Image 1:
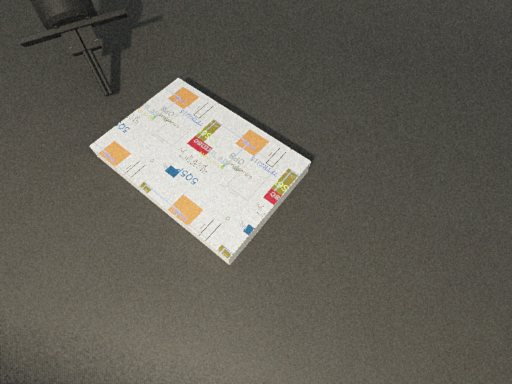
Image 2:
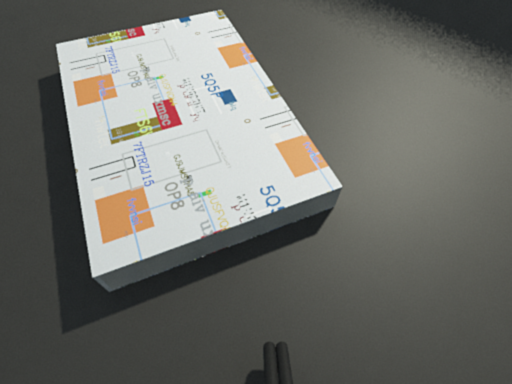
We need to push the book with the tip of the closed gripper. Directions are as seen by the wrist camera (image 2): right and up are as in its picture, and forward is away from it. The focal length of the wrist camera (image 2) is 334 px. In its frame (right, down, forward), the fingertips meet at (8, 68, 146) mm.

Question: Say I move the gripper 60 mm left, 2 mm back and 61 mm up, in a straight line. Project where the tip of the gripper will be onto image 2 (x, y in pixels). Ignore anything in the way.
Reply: (135, 209)

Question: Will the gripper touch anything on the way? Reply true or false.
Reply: false

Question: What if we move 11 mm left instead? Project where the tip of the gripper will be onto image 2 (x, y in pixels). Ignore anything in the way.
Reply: (250, 348)
